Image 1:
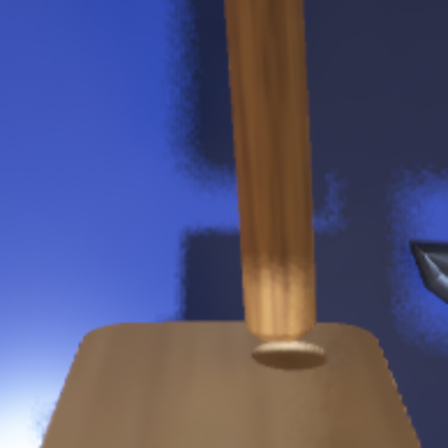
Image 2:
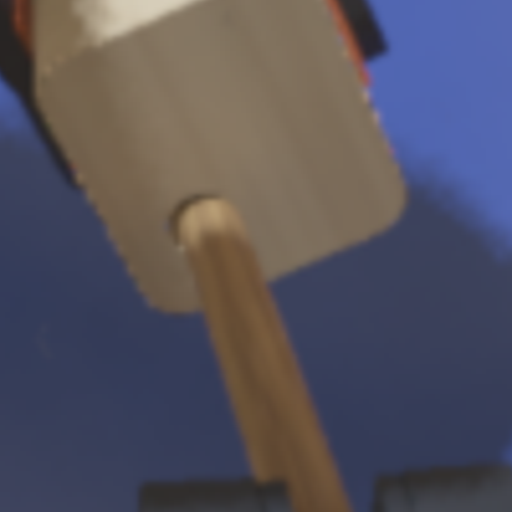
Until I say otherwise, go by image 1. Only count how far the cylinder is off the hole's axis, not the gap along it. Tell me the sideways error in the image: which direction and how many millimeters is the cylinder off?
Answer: Left, 0.9 mm
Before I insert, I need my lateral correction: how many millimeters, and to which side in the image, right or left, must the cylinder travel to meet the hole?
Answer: 0.9 mm, right
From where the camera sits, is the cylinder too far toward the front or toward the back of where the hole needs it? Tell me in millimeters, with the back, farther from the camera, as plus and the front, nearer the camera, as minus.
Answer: -1.7 mm
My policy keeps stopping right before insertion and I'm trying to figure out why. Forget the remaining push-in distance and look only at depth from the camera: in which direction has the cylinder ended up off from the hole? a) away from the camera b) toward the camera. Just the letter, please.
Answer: b
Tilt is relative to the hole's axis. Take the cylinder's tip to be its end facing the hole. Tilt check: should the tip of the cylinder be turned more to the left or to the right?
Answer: left
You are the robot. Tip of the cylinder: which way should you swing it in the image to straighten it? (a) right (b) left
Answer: b
